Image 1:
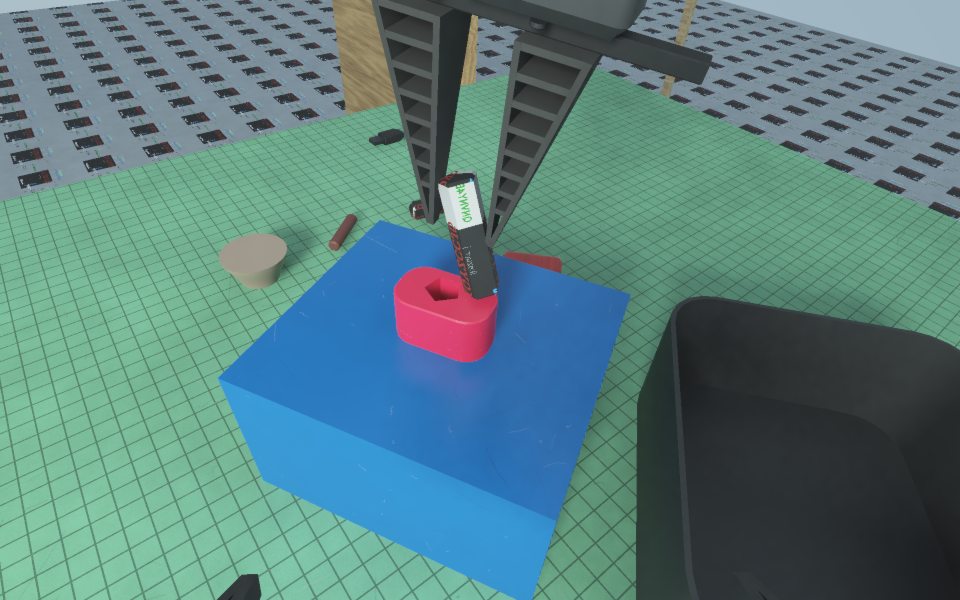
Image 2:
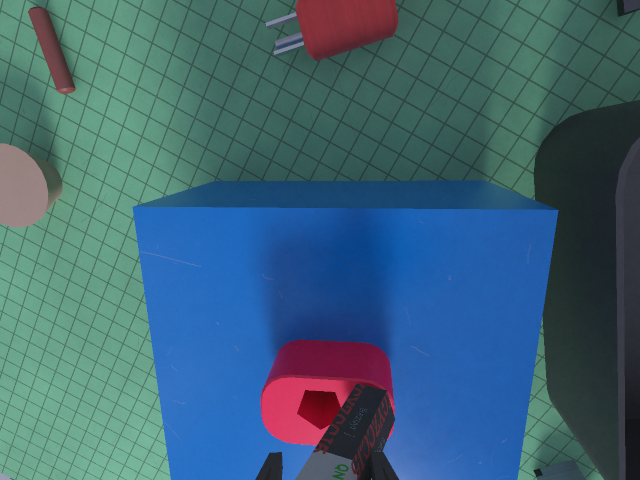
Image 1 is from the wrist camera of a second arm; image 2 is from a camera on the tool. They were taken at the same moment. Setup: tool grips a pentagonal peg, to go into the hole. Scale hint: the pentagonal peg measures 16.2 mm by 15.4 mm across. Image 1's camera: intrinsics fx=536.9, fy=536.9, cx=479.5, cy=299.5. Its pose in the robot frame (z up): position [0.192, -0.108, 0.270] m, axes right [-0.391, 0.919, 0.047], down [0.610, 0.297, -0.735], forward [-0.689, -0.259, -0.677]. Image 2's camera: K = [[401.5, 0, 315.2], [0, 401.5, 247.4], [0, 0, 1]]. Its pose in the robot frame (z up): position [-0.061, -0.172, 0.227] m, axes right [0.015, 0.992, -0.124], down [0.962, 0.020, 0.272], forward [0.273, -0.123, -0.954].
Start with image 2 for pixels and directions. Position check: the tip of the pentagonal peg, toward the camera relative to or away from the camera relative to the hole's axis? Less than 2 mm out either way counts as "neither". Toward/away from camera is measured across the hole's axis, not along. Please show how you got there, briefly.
Image 2: tip at (372, 403), hole at (320, 408)
Image 1: tip at (483, 291), hole at (443, 289)
Let g be the gap along the axis, d the offset away from image 2's camera, and s the offset to the right in image 2
s ≈ 17.0 mm
In image 2 it looks -4.6 mm out along the axis: 0.62 g + 0.78 d - 0.07 s = -4.6
In image 1 it looks -0.7 mm out along the axis: 0.75 g - 0.58 d - 0.33 s = -0.7
Solving: g = 2.0 mm, d = -5.9 mm
Final answer: Toward
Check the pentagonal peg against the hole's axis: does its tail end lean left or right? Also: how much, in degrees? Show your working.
Tip at (372, 403)
30 mm back along its center line: (339, 465)
If it were straight, that would be at (373, 479)
The difference has a component of 34.5 px left
At about 3.91 px/mm, that's 34.5 / 3.91 = 8.8 mm
Its tail end leans asin(8.8 / 30) = 17° that way, so its tip points right
Final answer: Left, 17°
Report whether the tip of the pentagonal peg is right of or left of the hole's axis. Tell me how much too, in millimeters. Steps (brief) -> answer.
Tip at (372, 403), hole at (320, 408)
Gap along the axis ≈ 2.0 mm
Pushed straight in, it lands at (371, 400)
Its miss has a component of 50.7 px right
Scale that way ≈ 2.99 px/mm
Offset = 50.7 / 2.99 = 17.0 mm
Final answer: Right, 17.0 mm
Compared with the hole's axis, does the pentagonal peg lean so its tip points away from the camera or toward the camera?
Away
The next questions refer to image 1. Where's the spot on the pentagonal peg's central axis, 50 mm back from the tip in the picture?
(459, 184)
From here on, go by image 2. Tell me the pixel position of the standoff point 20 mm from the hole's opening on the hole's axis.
(312, 453)
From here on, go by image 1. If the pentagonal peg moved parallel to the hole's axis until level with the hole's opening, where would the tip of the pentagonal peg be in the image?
(483, 294)
